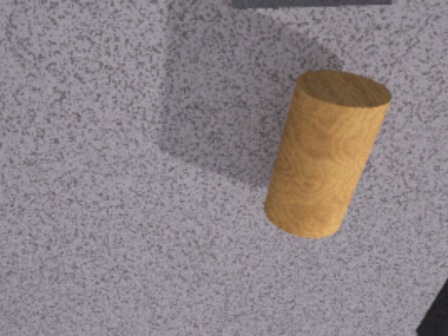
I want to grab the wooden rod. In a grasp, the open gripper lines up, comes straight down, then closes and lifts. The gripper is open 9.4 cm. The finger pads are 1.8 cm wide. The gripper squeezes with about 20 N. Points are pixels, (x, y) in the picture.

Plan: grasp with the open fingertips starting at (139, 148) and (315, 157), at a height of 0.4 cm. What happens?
A finger hits the wooden rod on the way in.
